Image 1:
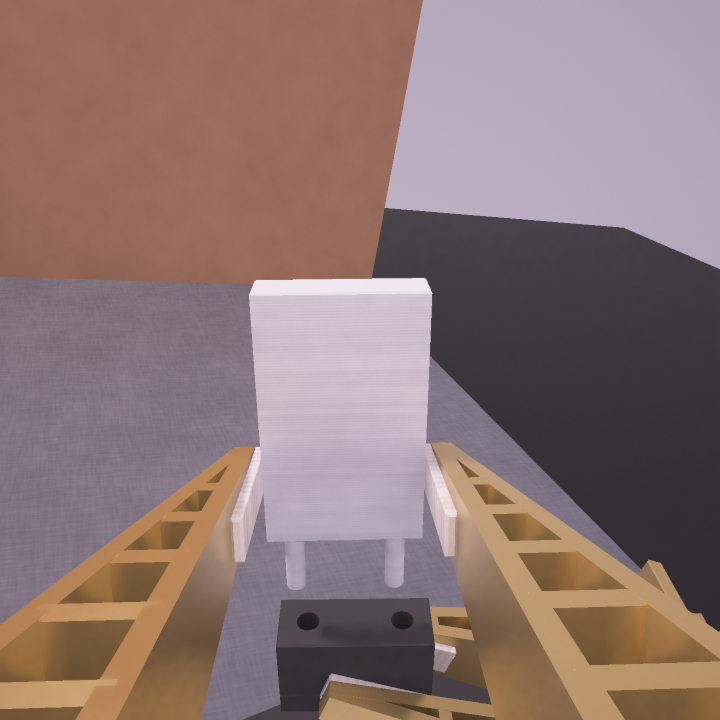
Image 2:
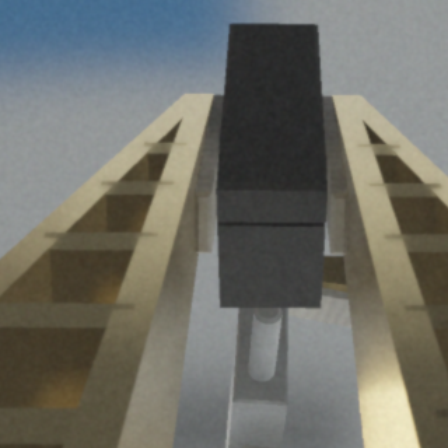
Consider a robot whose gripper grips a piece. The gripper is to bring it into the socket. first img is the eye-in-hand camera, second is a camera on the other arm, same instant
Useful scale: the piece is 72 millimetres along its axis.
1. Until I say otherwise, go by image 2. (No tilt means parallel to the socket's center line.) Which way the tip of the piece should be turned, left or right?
It should be turned to the left.
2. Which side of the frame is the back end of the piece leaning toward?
Left
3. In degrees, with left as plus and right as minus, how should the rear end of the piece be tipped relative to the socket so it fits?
-4°
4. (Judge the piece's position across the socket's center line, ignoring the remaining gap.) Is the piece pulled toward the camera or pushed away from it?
pushed
